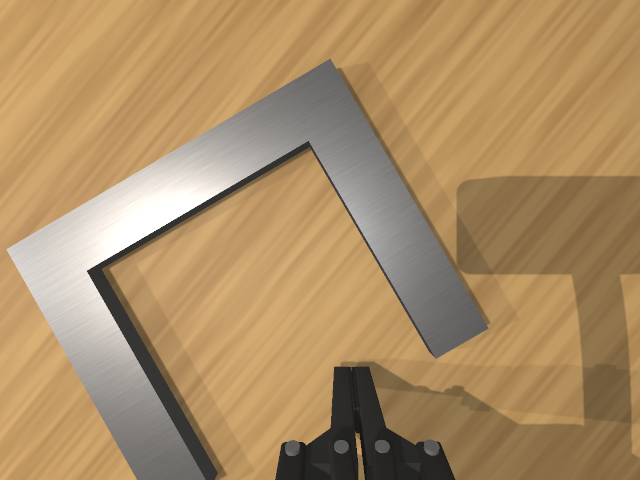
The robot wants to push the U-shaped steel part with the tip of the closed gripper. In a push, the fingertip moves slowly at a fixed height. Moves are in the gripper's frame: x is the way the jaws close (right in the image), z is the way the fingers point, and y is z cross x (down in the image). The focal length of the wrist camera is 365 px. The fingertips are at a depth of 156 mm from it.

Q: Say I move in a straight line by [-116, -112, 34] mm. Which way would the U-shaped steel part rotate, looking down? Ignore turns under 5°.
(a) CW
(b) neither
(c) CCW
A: b

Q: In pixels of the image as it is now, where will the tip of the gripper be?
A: [81, 111]
